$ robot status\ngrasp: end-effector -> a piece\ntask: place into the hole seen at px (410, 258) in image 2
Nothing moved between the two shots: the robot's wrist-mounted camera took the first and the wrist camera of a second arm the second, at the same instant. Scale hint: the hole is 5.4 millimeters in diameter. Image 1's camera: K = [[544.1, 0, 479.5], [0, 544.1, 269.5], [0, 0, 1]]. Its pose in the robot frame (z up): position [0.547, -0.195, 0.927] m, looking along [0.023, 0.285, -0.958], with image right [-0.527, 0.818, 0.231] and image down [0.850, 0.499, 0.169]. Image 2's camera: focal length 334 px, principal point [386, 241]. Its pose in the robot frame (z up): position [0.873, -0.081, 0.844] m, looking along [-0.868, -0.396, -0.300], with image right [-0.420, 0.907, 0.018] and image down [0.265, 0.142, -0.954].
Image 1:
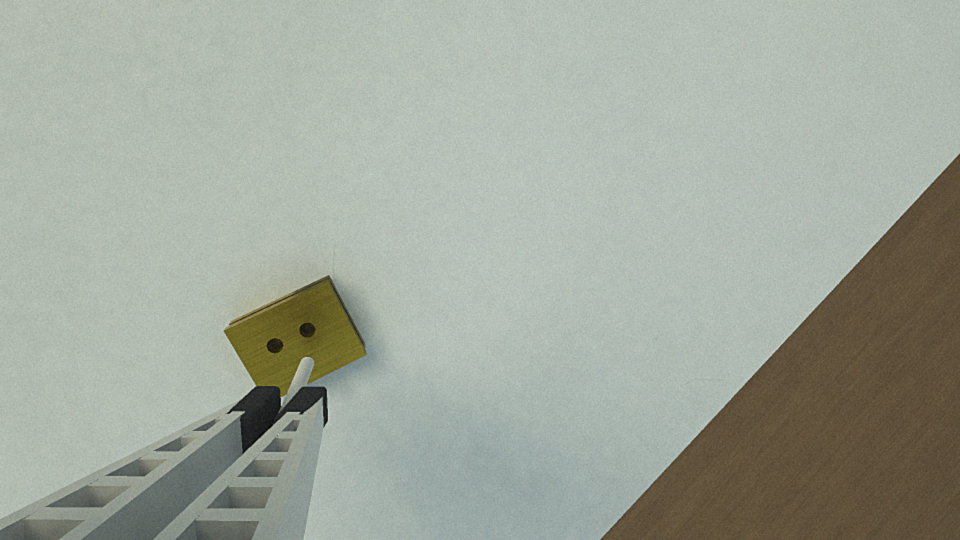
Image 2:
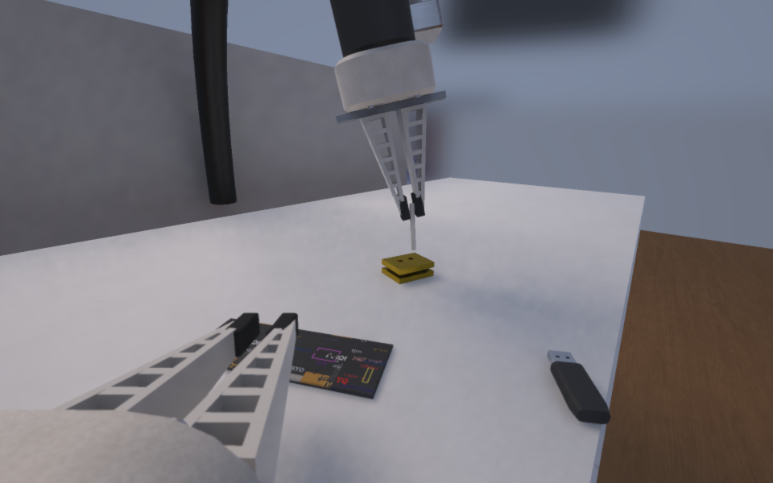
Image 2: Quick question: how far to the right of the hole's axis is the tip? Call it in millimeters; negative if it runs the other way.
2.2

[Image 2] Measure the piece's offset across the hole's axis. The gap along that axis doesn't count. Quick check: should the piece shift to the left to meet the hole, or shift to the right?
It should shift to the left.

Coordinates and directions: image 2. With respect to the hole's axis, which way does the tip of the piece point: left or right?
right

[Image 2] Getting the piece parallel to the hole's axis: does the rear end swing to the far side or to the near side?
far side

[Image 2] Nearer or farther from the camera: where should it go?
farther

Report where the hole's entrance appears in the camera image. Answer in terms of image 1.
[307, 330]

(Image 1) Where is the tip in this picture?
[307, 362]

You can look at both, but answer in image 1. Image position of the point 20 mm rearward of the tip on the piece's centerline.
[295, 391]

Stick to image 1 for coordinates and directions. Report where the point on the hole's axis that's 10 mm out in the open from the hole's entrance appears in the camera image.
[305, 338]

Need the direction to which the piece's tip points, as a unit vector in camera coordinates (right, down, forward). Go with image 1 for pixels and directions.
[-0.13, -0.26, 0.96]

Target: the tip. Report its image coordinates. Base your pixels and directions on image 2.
[413, 249]

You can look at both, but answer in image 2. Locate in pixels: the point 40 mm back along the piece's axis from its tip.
[411, 206]

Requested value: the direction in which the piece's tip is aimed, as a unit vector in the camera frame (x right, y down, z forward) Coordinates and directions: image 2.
[0.07, 0.92, 0.39]

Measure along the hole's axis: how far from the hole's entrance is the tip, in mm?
11.6 mm

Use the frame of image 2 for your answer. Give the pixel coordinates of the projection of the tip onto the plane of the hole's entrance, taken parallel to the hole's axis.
[413, 261]

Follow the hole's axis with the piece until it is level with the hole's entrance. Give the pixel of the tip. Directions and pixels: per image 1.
[309, 351]
